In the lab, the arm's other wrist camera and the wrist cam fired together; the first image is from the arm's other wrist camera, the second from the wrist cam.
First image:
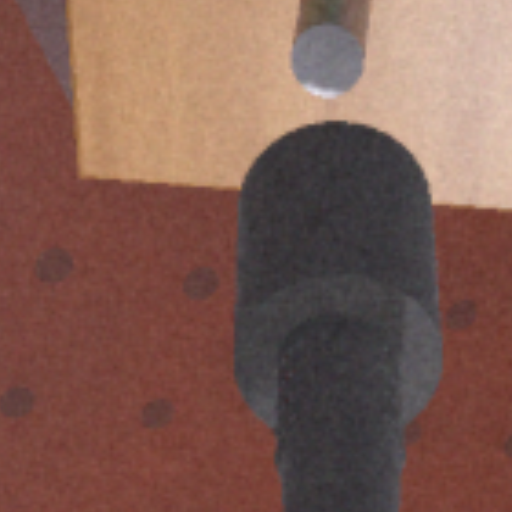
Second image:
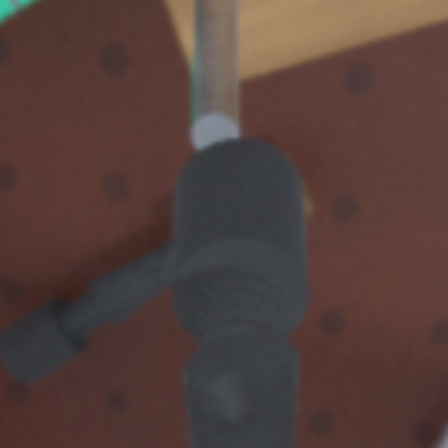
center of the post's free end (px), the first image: (327, 61)
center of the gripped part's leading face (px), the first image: (334, 208)
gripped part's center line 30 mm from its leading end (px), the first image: (340, 477)
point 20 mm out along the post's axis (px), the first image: (306, 203)
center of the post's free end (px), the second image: (215, 135)
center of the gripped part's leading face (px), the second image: (238, 196)
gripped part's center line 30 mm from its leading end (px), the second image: (241, 371)
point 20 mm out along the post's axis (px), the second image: (214, 247)
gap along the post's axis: 15 mm
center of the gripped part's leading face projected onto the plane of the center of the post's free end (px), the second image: (238, 114)
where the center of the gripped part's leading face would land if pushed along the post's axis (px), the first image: (348, 105)

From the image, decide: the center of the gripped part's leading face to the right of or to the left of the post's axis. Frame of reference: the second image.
right

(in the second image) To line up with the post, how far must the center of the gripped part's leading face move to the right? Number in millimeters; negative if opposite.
-3

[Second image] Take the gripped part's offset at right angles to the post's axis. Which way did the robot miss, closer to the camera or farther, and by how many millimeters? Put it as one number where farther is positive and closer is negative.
-3 mm

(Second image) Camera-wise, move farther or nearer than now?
Farther

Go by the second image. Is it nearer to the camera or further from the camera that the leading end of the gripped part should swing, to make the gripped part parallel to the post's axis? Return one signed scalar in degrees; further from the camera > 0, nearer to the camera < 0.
-5
